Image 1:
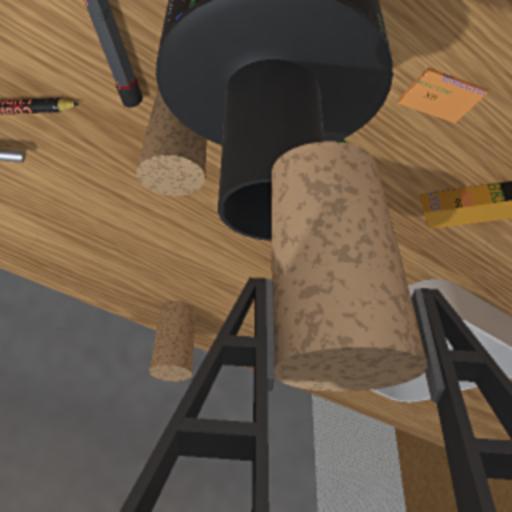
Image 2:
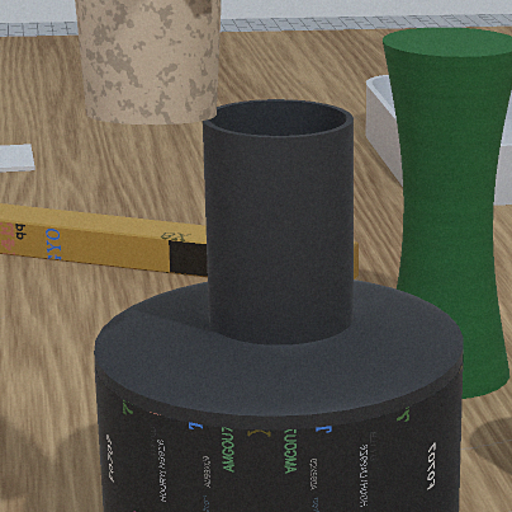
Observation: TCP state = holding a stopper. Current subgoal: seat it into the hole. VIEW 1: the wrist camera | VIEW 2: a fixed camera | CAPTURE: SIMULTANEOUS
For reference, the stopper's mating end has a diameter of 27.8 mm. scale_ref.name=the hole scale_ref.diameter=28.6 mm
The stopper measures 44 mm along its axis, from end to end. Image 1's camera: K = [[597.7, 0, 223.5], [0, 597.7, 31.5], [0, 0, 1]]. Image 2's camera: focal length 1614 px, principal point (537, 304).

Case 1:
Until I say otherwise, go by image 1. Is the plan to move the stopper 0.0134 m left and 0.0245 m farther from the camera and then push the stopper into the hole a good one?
Not yet. Swing the stopper's rear end 2 deg left and 5 deg closer to the camera, pivoting on its tip. Then make that move, and slide it straight in.
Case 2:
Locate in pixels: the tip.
(323, 170)
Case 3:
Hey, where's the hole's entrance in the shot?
(273, 211)
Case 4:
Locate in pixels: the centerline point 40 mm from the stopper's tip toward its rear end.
(346, 348)
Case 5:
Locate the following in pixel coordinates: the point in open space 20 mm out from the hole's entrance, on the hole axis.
(274, 281)
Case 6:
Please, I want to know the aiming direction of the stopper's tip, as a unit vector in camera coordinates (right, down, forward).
[0.01, -0.72, 0.70]
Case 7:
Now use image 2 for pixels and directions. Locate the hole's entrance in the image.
(278, 117)
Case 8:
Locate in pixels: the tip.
(151, 113)
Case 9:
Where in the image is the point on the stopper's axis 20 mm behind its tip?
(149, 12)
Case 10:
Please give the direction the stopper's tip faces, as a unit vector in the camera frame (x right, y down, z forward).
[-0.04, 0.96, 0.27]
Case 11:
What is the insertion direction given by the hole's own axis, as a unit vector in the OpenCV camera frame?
[-0.04, 0.93, 0.36]
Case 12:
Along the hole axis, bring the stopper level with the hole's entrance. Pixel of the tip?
(152, 133)
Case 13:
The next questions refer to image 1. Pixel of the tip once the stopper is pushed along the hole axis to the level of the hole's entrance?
(322, 157)
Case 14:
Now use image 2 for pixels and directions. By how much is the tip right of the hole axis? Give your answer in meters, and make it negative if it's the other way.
-0.0253
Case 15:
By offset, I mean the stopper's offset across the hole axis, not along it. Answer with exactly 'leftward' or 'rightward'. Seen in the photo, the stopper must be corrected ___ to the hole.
rightward
